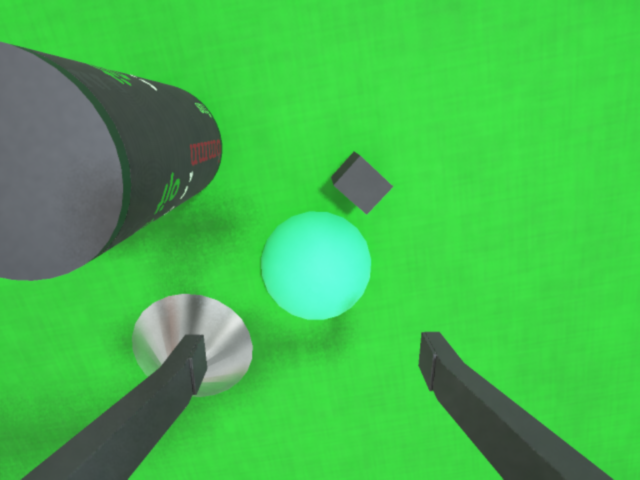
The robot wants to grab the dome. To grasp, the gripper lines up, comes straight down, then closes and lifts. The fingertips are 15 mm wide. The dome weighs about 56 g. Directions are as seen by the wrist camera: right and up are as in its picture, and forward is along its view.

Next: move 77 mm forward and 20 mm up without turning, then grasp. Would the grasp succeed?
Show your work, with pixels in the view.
Open fingertips: (246, 278) and (384, 277)
Their height above the table: 25 mm
Way in: clear.
The fingers overlap it by 11 mm from their tips.
They meet a corner or a slope.
That's too steep for friction to hold.
Answer: No

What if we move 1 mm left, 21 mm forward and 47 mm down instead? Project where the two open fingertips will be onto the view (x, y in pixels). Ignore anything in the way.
(219, 445) and (405, 441)

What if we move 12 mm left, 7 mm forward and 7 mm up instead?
(181, 329) and (385, 326)

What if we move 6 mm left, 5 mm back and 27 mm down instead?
(184, 430) and (406, 426)

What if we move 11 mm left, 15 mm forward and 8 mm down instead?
(190, 359) and (384, 357)
